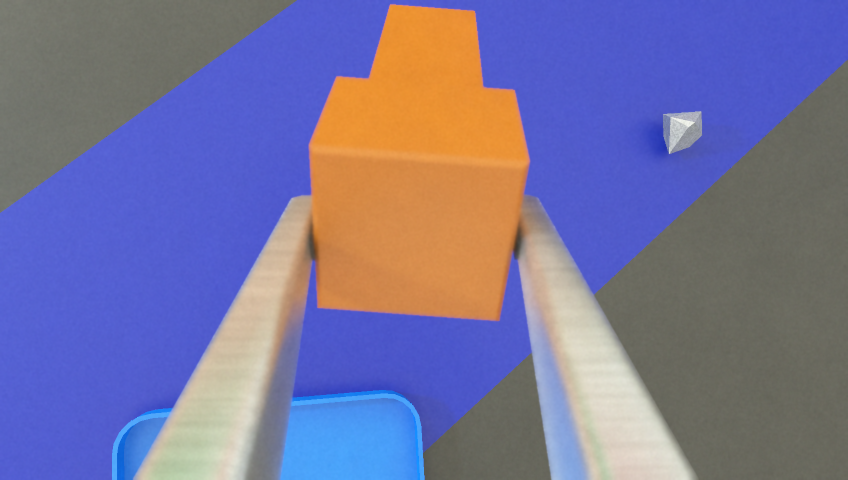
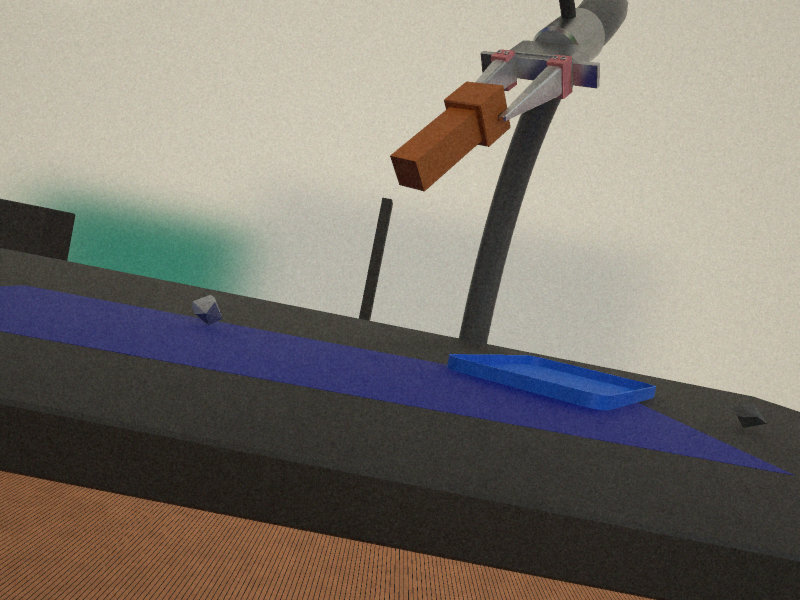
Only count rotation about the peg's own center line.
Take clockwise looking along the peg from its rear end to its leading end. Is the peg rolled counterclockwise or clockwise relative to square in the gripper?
clockwise
